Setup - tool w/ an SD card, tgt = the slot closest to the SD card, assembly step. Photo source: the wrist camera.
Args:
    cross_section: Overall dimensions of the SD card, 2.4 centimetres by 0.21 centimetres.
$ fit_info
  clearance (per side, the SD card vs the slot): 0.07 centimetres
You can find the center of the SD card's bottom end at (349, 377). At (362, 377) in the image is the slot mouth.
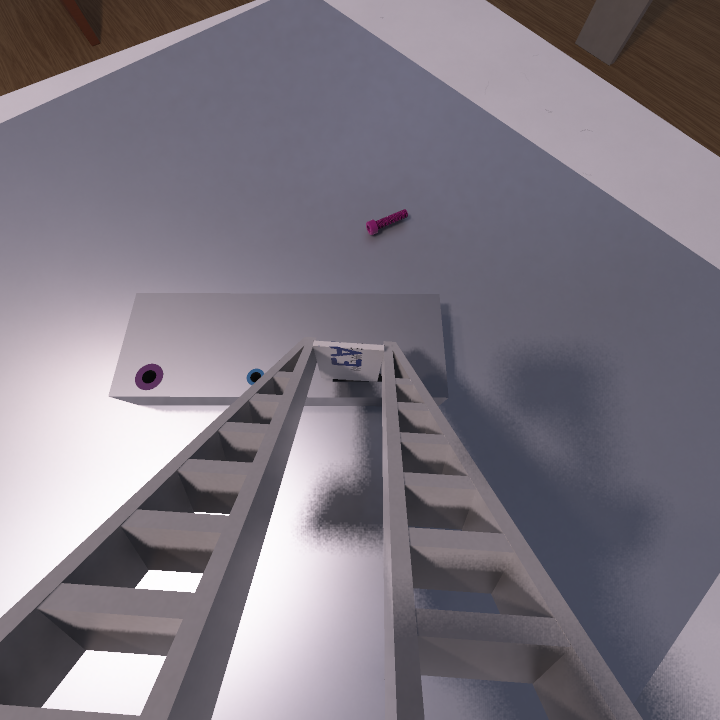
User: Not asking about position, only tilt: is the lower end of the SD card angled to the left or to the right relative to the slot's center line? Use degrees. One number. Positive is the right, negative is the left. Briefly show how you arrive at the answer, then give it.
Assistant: Lower end at (349, 377)
30 mm back along its center line: (348, 347)
If it were straight, that would be at (346, 353)
The difference has a component of 3.0 px to the right
At about 2.94 px/mm, that's 3.0 / 2.94 = 1.0 mm
Its tail end leans asin(1.0 / 30) = 2° that way, so its lower end points to the left
Final answer: -2
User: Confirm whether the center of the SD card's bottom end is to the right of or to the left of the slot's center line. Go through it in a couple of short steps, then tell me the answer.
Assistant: Lower end at (349, 377), slot at (362, 377)
Gap along the axis ≈ 1.6 mm
Pushed straight in, it lands at (349, 378)
Its miss has a component of 12.8 px to the left
Scale that way ≈ 2.3 px/mm
Offset = 12.8 / 2.3 = 5.6 mm
Final answer: left
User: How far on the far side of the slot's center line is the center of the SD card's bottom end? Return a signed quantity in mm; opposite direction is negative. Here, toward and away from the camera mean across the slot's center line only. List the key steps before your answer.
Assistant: Lower end at (349, 377), slot at (362, 377)
Gap along the axis ≈ 1.6 mm
Pushed straight in, it lands at (349, 378)
Its miss has a component of 0.5 px nearer to the camera
Scale that way ≈ 2.21 px/mm
Offset = 0.5 / 2.21 = 0.2 mm
Final answer: -0.2
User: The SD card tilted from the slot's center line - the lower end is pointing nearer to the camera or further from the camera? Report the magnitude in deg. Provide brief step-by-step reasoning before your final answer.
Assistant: If it were straight, the SD card would be seen about 16° from end-on
It's seen about 20° from end-on
Its tail end leans 20 - 16 = 4° further from the camera, so its lower end points nearer to the camera
Final answer: 4° nearer
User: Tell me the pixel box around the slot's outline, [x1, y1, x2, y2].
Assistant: [333, 373, 391, 381]
